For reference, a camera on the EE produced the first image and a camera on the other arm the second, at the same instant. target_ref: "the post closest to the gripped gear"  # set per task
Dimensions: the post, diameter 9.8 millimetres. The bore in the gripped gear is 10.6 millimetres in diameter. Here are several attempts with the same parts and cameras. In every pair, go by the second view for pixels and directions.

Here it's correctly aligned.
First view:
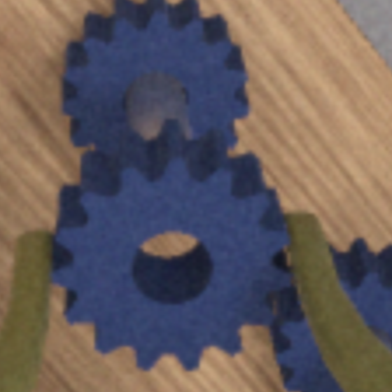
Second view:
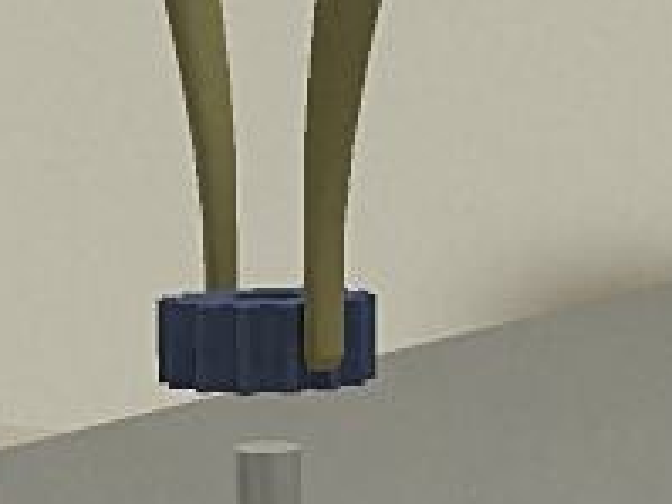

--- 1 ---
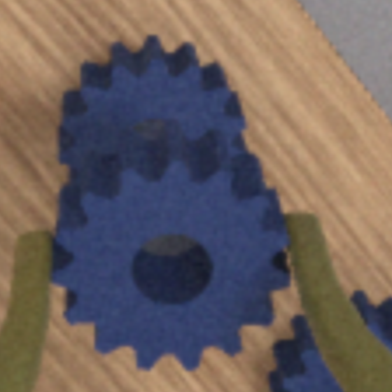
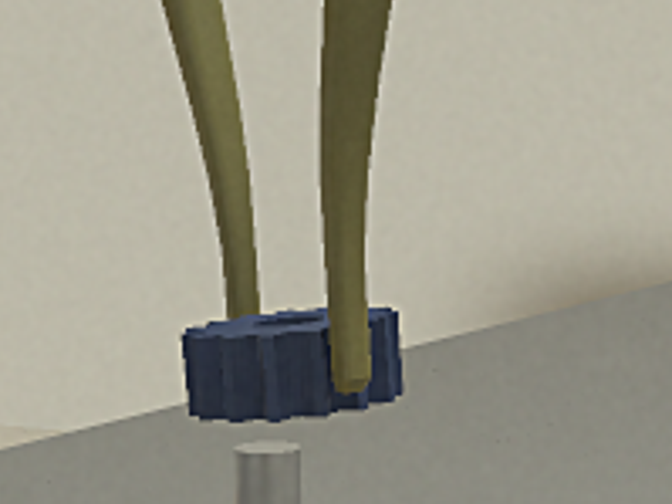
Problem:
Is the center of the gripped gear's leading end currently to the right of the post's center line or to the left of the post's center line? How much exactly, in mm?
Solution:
right, 4.1 mm
